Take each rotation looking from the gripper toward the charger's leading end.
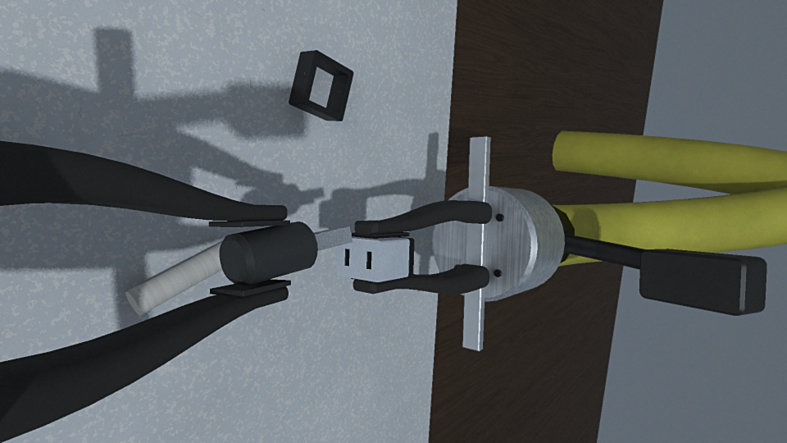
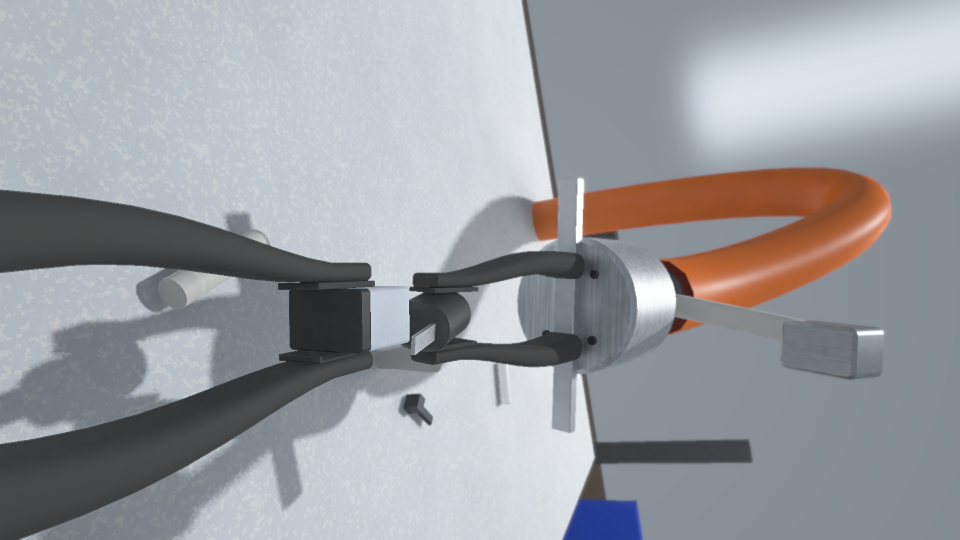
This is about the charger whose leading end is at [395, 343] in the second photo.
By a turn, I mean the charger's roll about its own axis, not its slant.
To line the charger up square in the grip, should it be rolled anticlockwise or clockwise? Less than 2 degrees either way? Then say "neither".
clockwise
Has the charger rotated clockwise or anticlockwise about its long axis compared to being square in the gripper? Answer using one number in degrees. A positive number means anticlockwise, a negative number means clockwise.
5
